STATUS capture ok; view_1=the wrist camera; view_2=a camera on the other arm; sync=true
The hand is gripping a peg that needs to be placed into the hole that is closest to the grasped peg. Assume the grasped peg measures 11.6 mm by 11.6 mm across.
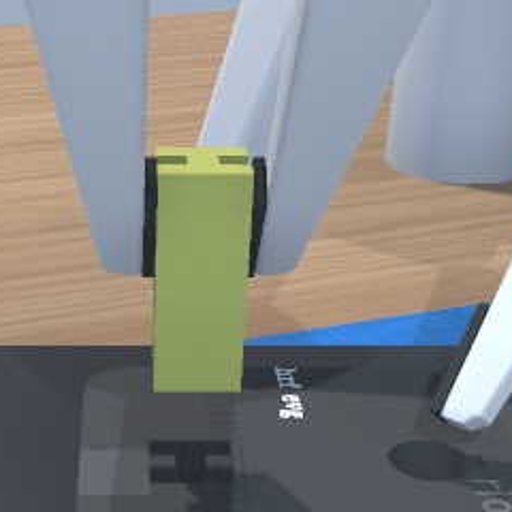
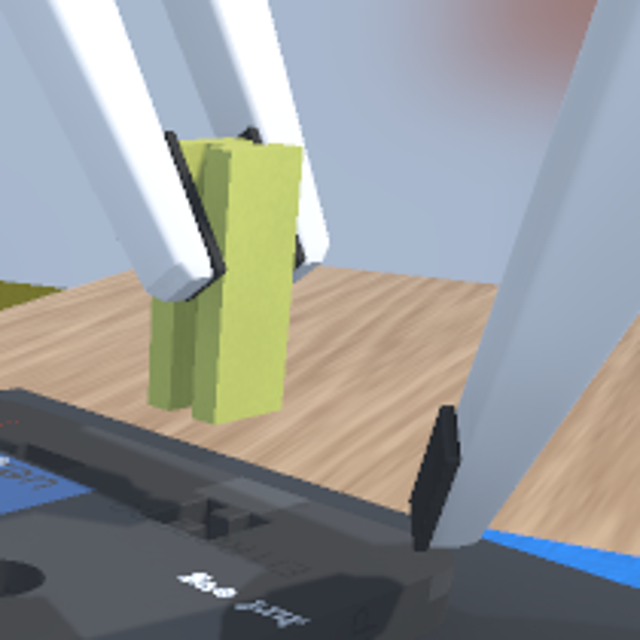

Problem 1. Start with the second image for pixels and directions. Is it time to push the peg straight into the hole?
Yes. It's lined up and straight, so slide it straight in.
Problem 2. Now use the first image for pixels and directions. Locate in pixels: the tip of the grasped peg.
(194,372)
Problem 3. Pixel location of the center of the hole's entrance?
(191,460)
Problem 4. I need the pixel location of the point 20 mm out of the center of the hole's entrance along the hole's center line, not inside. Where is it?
(196,332)
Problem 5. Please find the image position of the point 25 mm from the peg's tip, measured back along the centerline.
(201,193)
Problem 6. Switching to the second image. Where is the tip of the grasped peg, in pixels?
(214,407)
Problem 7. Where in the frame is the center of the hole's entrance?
(207,517)
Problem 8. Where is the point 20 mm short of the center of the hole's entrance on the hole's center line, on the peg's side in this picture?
(217,357)
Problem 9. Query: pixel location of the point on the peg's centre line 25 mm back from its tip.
(227,184)
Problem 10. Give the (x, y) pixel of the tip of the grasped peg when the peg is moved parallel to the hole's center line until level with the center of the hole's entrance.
(207,517)
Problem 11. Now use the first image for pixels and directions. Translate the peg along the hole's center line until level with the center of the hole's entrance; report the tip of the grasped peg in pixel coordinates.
(191,460)
